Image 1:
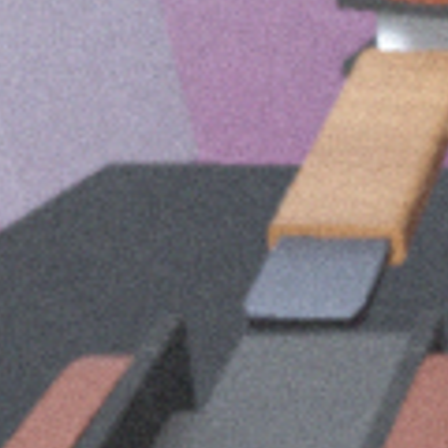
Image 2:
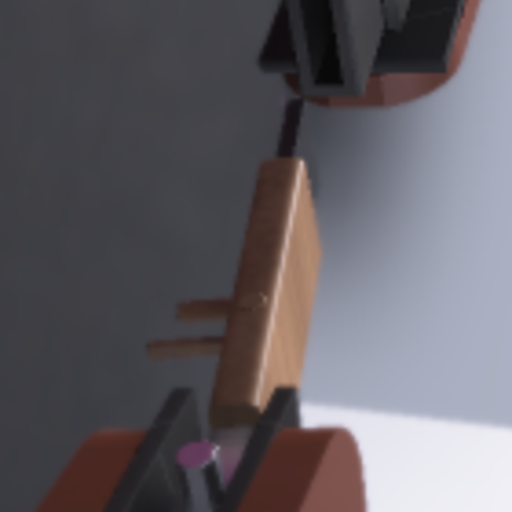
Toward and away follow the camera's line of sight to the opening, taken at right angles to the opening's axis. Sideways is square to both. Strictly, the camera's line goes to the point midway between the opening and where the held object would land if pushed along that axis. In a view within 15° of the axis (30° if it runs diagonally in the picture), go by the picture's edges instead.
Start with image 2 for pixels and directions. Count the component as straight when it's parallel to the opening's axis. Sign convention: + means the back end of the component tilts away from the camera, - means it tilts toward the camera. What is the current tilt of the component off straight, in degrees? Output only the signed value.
-4
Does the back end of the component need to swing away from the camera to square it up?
Yes
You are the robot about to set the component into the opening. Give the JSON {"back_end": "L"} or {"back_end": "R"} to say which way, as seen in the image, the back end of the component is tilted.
{"back_end": "R"}
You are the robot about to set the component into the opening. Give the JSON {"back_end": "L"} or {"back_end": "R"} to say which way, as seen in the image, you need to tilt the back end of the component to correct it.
{"back_end": "L"}
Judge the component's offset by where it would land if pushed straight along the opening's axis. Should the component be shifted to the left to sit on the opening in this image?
Yes
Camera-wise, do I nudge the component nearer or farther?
nearer
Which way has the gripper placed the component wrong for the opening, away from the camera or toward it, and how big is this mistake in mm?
Away from the camera, 5.5 mm.
